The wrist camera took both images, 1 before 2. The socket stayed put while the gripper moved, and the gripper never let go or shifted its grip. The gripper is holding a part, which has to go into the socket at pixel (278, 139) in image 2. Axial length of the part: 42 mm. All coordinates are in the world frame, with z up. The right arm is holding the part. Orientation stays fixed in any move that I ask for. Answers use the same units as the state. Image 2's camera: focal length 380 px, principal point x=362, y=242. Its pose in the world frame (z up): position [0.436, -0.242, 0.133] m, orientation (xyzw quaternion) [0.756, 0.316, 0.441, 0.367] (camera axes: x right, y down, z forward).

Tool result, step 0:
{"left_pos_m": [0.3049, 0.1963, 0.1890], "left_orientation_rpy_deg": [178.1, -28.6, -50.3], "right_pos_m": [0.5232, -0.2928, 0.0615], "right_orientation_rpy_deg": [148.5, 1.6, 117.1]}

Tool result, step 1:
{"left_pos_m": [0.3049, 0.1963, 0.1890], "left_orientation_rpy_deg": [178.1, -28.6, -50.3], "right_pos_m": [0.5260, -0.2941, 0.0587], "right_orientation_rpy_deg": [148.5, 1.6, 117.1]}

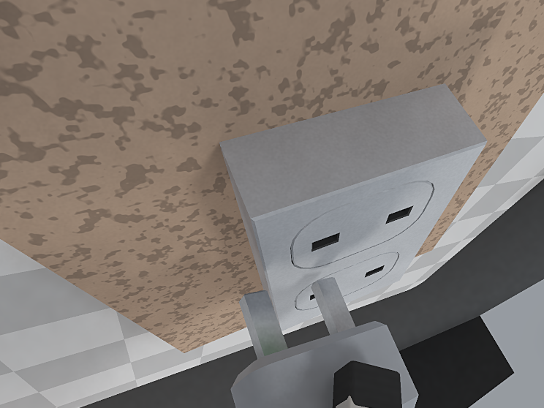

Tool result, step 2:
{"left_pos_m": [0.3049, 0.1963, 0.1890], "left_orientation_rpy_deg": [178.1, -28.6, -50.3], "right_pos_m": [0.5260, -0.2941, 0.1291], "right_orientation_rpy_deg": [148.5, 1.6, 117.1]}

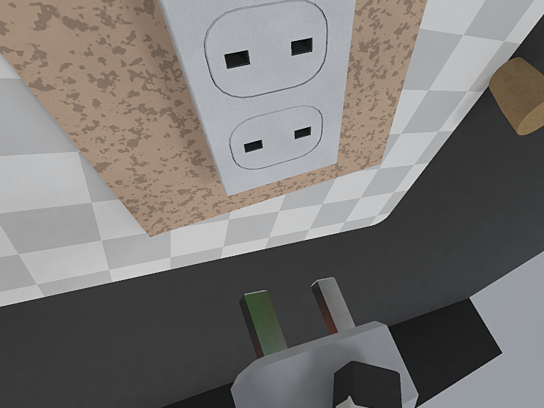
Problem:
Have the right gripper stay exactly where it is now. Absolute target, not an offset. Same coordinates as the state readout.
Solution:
[0.5260, -0.2941, 0.1291]

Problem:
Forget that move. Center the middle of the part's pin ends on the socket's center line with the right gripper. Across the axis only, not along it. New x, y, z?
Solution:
[0.5629, -0.2929, 0.1291]
